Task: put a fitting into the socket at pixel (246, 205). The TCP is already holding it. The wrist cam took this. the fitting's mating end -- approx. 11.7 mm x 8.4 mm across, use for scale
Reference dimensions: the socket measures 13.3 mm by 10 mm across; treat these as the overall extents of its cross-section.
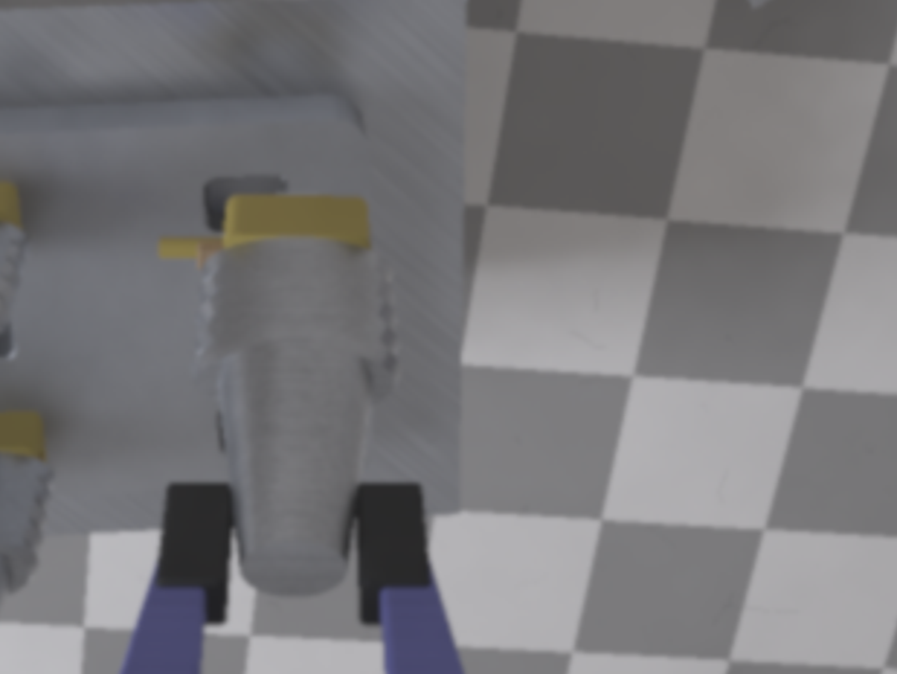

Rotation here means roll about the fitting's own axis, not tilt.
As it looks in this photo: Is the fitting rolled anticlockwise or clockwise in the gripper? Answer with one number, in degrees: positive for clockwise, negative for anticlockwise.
1

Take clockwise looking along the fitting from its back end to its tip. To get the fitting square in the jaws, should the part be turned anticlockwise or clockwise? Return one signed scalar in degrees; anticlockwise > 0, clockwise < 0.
1
